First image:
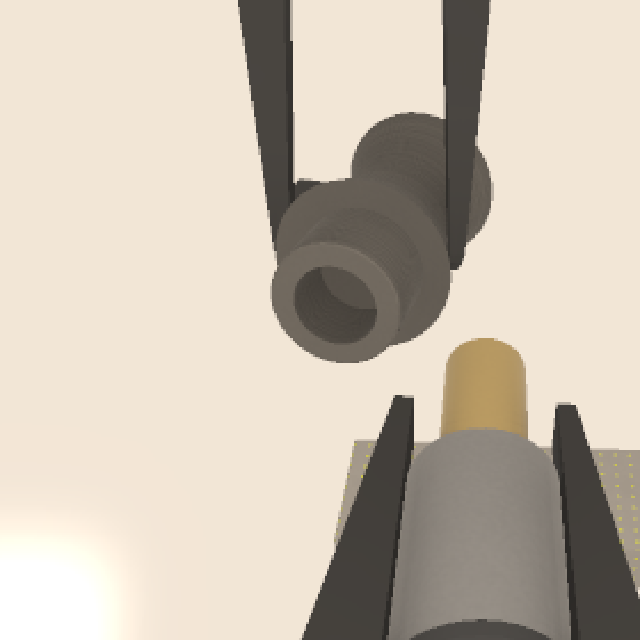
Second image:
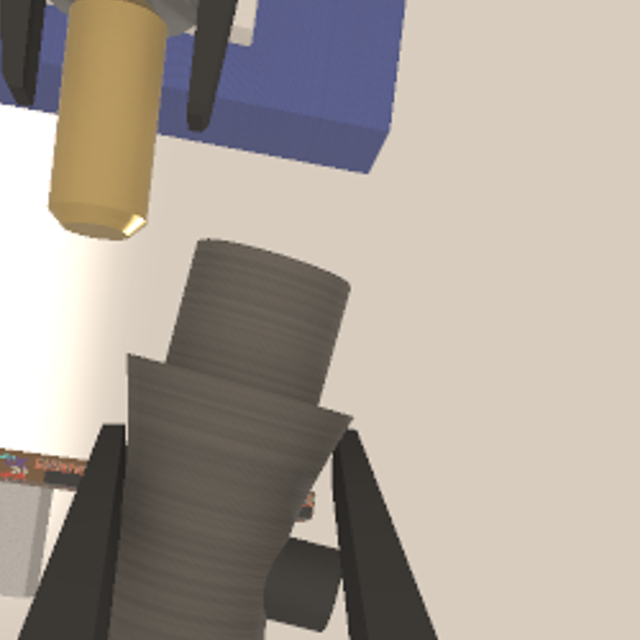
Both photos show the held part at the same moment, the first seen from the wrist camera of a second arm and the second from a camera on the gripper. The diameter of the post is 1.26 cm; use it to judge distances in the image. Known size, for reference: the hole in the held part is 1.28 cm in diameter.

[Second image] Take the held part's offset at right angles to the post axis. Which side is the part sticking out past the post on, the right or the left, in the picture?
right
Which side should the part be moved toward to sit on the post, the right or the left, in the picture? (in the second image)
left
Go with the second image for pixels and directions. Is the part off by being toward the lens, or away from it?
Toward the lens, 8.8 mm.
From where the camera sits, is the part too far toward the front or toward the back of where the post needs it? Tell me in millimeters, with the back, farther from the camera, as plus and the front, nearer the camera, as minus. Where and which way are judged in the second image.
-8.8 mm
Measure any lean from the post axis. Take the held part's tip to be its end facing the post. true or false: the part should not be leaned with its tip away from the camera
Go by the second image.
false
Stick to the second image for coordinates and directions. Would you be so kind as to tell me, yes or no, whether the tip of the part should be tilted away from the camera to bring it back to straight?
Yes
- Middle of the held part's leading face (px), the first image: [335, 306]
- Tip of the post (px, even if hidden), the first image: [485, 365]
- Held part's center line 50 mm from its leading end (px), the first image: [410, 202]
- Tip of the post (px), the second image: [96, 231]
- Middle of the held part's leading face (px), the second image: [275, 263]
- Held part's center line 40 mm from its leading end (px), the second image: [192, 569]
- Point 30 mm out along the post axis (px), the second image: [70, 461]
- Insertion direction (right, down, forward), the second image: [0.11, -0.99, 0.01]
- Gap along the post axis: 2.6 mm
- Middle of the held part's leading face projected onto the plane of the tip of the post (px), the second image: [277, 243]
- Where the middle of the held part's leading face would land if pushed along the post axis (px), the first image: [332, 314]
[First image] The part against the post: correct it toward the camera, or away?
away
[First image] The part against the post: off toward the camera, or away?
toward the camera
